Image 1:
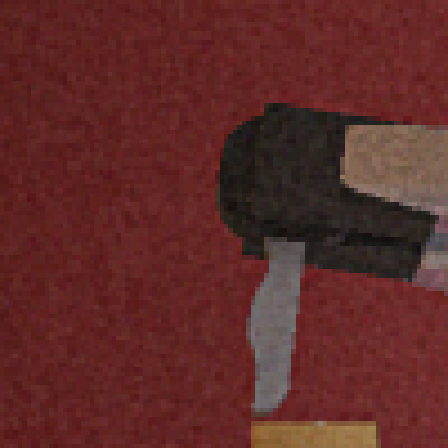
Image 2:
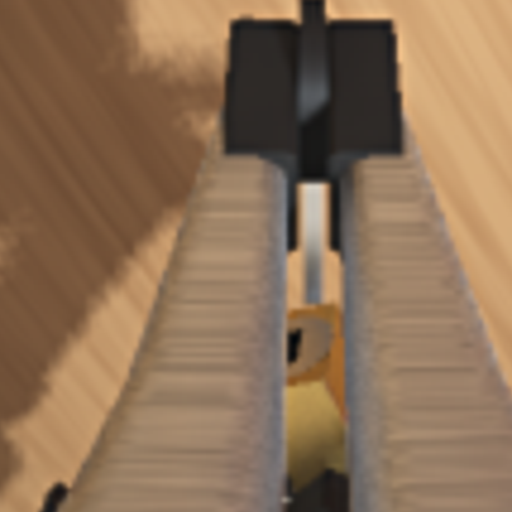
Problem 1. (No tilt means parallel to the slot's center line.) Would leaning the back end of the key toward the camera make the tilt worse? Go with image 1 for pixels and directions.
No
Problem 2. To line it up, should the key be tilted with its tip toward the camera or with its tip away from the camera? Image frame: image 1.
Tilt it 21° with its tip away from the camera.
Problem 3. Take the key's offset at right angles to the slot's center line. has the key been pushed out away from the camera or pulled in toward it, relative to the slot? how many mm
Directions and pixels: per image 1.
pushed out away from the camera, 3 mm
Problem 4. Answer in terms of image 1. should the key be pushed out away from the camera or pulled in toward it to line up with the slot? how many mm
pulled in toward the camera, 3 mm
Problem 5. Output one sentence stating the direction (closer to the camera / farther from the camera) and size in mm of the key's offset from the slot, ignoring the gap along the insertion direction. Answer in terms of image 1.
The key is 3 mm farther from the camera.
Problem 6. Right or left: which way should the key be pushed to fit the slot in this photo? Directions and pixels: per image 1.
It should be pushed to the right.
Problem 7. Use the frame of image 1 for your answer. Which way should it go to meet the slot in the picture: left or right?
Right
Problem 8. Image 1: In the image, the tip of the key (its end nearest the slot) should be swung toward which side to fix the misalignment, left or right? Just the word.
right
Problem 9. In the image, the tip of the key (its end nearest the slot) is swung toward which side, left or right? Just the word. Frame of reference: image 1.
left
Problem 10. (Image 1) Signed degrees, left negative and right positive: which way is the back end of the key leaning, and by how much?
+6°
